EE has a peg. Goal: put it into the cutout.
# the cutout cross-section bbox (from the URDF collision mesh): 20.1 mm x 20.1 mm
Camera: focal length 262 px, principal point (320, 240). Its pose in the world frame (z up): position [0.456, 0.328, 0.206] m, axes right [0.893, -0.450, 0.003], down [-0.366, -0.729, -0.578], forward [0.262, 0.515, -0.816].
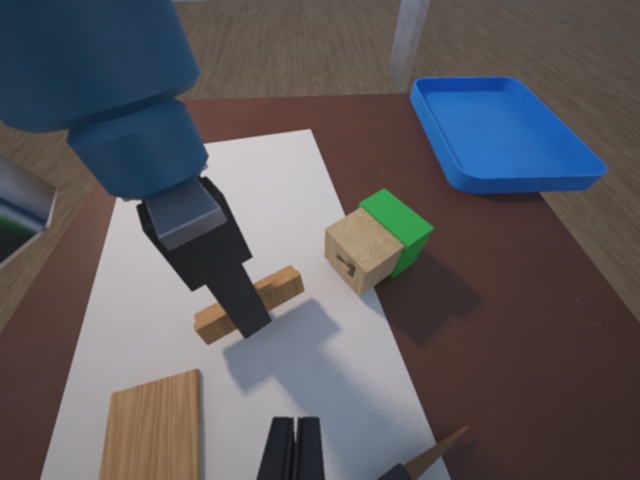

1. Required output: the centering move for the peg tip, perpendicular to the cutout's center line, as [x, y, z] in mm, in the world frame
[2.8, -16.1, 2.9]
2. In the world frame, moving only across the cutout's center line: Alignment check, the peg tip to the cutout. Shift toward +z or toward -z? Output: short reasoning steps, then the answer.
Move toward the bottom of the picture ≈ 13.8 mm, along [0.16, -0.90, -0.40]
Move away from the viewer ≈ -9.2 mm, along [-0.07, 0.39, -0.92]
z: 13.8 × -0.4 + -9.2 × -0.92 = 2.9 mm
=> +z
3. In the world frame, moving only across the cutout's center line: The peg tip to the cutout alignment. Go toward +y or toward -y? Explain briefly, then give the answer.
Move toward the bottom of the picture ≈ 13.8 mm, along [0.16, -0.90, -0.40]
Move away from the viewer ≈ -9.2 mm, along [-0.07, 0.39, -0.92]
y: 13.8 × -0.9 + -9.2 × 0.39 = -16.0 mm
=> -y
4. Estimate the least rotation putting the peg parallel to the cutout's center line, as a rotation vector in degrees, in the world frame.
[0, 0, 5]
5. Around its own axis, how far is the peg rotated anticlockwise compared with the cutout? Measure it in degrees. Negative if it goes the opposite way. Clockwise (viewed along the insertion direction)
15
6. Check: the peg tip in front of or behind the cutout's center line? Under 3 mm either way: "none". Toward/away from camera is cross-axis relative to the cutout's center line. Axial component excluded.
behind
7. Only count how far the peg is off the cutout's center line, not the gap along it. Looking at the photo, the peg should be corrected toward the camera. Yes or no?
Yes
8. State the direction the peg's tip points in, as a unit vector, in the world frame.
[1.00, 0.09, -0.01]
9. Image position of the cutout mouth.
(345, 264)
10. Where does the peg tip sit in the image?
(297, 274)
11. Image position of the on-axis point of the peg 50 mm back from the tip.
(235, 307)
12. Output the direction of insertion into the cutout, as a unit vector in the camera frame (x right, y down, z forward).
[0.80, -0.49, 0.35]
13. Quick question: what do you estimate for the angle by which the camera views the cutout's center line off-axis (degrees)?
68 degrees
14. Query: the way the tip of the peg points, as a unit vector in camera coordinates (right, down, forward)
[0.85, -0.43, 0.31]
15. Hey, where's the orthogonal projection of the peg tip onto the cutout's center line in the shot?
(309, 288)
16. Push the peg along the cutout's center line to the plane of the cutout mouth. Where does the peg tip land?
(331, 252)
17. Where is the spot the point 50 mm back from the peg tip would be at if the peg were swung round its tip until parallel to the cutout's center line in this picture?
(238, 312)
